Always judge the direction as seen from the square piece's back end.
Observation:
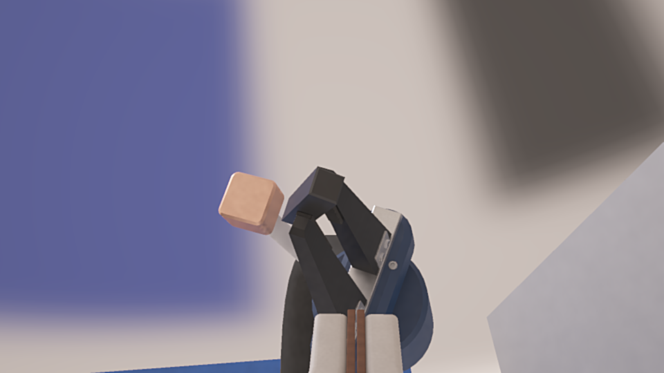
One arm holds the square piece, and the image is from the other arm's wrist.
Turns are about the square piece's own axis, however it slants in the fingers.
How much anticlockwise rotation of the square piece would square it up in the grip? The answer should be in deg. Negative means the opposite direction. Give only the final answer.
+4.9
